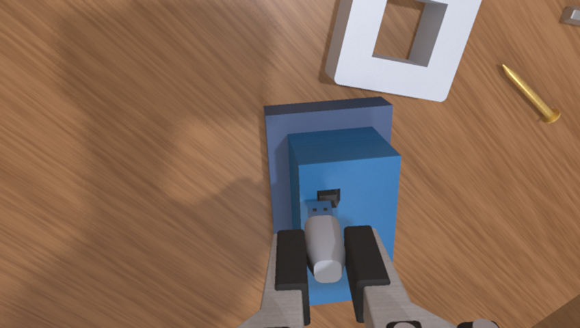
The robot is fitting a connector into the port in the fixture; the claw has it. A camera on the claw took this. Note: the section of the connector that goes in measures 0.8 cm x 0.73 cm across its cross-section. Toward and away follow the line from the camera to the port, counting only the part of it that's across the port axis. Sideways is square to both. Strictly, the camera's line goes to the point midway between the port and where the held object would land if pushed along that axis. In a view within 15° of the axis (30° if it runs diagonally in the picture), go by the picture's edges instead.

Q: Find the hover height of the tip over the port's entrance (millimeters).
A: 3.0 mm

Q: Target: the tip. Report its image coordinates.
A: (319, 209)

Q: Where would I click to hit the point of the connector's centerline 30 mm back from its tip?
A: (327, 267)

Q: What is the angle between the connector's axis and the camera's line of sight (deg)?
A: 32°

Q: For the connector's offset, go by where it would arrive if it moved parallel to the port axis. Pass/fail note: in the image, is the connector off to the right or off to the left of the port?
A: Off to the left

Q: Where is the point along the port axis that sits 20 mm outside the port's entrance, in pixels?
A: (342, 231)

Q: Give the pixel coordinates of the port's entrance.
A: (328, 199)

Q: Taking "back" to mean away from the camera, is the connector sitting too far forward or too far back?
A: too far back

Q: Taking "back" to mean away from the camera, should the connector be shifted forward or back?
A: forward

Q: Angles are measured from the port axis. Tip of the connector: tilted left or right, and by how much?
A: Right by 7°

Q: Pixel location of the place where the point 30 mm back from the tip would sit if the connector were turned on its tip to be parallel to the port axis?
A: (340, 265)
